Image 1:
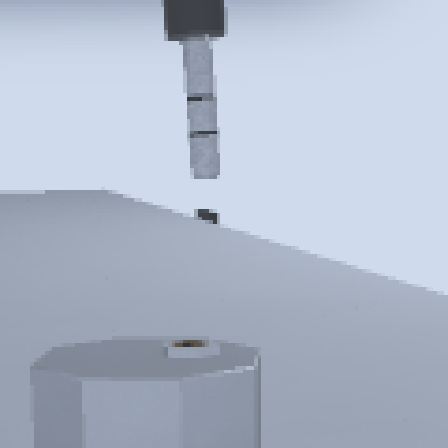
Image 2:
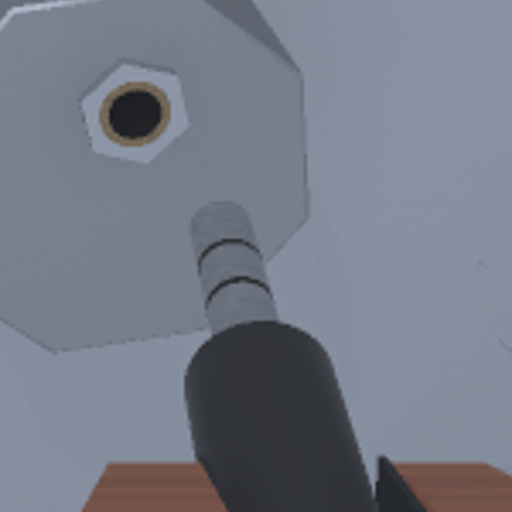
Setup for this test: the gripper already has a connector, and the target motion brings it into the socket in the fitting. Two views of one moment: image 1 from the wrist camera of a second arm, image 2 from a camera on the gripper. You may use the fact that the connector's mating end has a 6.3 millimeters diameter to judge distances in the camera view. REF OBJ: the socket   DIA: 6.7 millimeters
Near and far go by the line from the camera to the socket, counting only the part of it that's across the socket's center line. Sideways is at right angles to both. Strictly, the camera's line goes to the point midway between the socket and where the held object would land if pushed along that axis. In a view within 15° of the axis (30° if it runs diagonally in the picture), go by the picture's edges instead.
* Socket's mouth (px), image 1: (189, 343)
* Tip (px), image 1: (206, 179)
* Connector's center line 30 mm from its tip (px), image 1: (196, 36)
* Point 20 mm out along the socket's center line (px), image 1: (188, 254)
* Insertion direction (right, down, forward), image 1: [0.02, 0.97, 0.26]
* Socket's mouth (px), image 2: (135, 114)
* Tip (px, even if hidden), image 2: (219, 223)
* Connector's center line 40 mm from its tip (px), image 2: (275, 452)
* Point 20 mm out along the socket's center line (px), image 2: (168, 187)
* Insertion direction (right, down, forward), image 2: [-0.06, -0.41, 0.91]
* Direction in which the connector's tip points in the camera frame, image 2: [0.05, -0.41, 0.91]
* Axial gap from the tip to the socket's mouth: 36.3 mm
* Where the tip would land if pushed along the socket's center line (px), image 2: (151, 84)
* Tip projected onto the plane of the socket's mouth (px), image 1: (208, 343)
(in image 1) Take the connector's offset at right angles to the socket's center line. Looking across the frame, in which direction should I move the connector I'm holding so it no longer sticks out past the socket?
To the left.
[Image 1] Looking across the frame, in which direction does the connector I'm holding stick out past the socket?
To the right.
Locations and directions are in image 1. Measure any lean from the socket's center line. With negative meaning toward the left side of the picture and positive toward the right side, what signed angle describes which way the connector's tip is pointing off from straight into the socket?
+3°
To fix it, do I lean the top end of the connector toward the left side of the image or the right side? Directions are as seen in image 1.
Right side
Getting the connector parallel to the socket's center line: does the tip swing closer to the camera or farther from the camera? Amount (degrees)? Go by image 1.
Farther, 6°
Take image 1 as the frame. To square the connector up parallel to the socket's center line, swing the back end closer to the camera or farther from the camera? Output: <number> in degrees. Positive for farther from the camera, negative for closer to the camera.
-6
